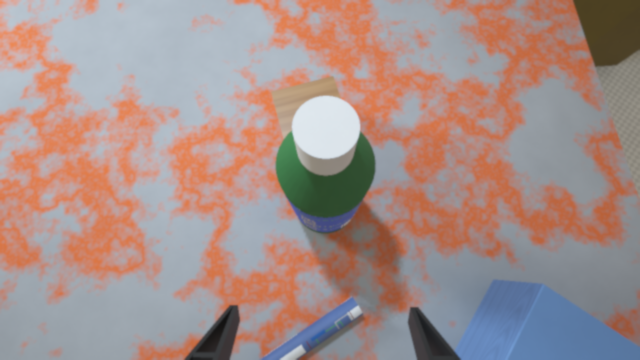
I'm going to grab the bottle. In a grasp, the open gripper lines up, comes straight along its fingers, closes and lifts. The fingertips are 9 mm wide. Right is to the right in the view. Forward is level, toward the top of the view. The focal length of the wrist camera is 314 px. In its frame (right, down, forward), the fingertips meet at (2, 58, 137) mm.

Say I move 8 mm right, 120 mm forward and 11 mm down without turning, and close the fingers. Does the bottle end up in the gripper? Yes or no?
Yes
